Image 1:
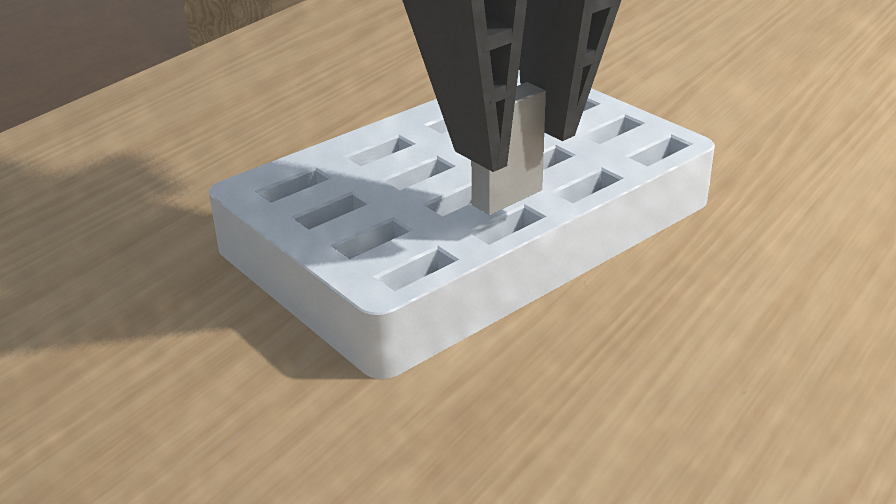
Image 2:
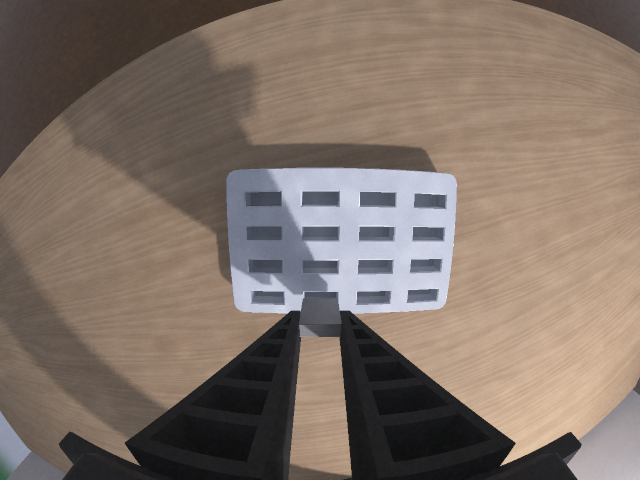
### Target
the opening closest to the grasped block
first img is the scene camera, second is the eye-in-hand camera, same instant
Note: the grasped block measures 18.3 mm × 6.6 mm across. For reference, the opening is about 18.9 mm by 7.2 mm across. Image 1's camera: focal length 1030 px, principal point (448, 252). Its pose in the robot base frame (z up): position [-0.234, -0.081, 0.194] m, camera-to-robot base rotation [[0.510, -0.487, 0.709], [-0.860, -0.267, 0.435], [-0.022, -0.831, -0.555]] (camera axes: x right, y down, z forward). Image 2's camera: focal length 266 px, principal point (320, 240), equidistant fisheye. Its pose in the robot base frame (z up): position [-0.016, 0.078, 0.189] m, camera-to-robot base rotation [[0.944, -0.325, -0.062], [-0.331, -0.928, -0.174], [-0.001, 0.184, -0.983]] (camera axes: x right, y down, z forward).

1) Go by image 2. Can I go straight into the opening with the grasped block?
Yes. It's lined up and straight, so slide it straight in.
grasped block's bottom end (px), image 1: (507, 198)
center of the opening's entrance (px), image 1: (507, 223)
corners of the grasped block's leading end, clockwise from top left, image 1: (471, 206), (524, 181), (542, 191), (489, 216)
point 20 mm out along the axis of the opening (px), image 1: (507, 155)
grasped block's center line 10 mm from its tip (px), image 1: (507, 163)
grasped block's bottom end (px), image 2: (320, 304)
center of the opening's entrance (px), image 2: (320, 298)
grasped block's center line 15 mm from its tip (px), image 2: (320, 317)
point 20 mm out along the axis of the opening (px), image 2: (320, 314)
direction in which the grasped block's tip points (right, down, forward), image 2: [0.00, -0.18, 0.98]
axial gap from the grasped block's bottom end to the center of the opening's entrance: 7.5 mm
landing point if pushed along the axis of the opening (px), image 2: (320, 298)
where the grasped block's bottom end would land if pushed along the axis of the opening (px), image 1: (507, 223)
